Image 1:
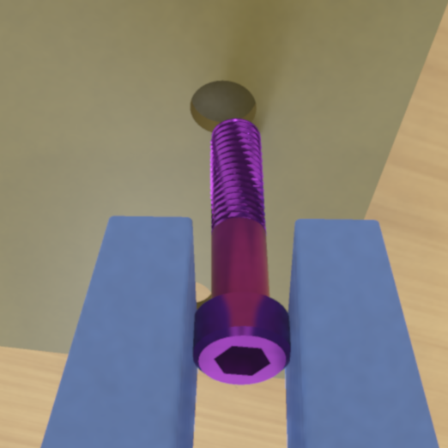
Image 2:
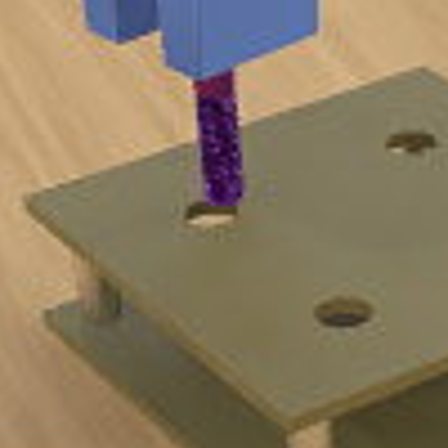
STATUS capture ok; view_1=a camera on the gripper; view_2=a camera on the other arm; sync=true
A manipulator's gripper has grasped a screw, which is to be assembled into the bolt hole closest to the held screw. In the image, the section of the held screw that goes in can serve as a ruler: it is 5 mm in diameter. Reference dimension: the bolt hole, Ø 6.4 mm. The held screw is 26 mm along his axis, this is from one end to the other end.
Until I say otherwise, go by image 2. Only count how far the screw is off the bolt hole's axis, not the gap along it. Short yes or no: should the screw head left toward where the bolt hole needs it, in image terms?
Yes
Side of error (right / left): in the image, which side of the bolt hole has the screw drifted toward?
Right
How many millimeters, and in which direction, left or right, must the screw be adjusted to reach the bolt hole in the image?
1.8 mm, left
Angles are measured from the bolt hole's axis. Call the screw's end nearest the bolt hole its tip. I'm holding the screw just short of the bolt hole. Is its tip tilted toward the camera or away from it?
Toward the camera.
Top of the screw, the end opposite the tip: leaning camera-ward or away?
Away
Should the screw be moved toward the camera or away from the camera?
toward the camera
